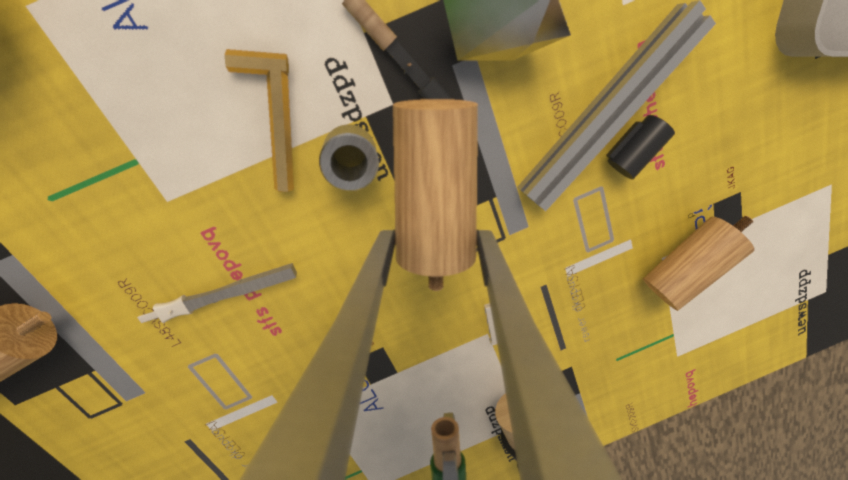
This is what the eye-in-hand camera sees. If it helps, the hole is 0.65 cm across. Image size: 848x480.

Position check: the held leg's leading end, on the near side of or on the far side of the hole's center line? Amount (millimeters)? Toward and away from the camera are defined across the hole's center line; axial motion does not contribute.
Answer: 40 mm to the far side

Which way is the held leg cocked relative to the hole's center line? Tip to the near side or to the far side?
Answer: far side

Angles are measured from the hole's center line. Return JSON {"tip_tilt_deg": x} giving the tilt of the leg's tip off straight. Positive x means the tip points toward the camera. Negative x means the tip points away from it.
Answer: {"tip_tilt_deg": -2}

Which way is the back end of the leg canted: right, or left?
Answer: It's canted right.

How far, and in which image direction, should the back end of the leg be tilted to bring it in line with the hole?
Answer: 4° to the left

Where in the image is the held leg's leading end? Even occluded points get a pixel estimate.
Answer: (436,287)

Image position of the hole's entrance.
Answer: (444,427)

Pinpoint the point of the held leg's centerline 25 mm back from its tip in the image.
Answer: (435,227)

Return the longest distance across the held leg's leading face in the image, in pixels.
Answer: 15

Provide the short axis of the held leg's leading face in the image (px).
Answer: 8

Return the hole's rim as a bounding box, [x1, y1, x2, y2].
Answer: [434, 419, 454, 436]

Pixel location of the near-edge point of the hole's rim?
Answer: (445,436)

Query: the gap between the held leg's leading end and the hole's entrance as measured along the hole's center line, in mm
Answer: 29

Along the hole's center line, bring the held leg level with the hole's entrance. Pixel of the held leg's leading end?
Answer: (441,349)

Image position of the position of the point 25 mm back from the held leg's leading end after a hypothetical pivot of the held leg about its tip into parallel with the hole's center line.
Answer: (431,226)
